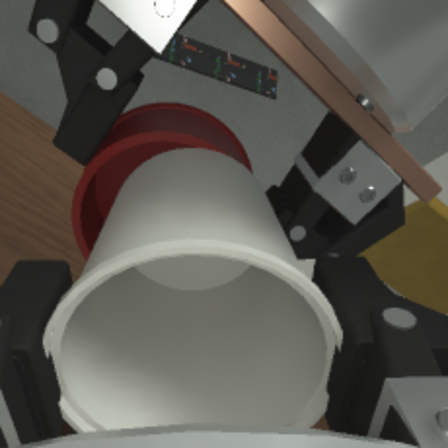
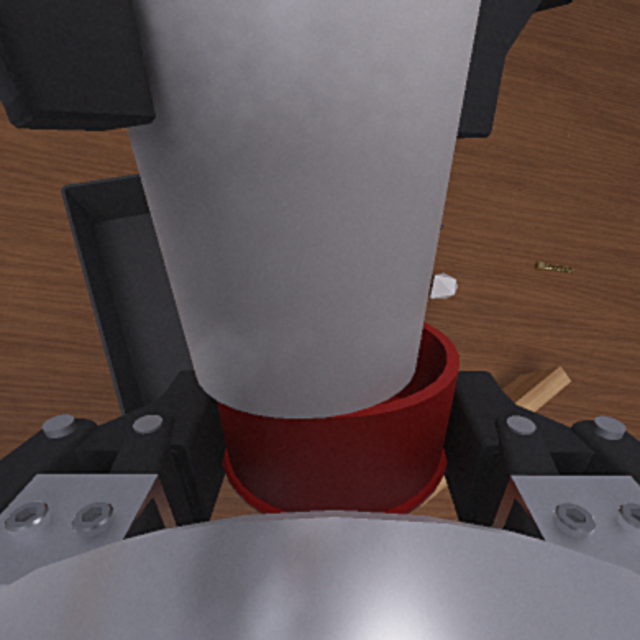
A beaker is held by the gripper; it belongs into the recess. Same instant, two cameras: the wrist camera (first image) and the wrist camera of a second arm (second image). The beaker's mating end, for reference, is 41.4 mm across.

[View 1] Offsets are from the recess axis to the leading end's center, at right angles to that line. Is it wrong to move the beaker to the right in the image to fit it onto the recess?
Yes
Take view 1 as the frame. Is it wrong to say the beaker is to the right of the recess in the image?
No
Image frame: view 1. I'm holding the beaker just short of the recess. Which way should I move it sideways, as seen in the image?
Left.
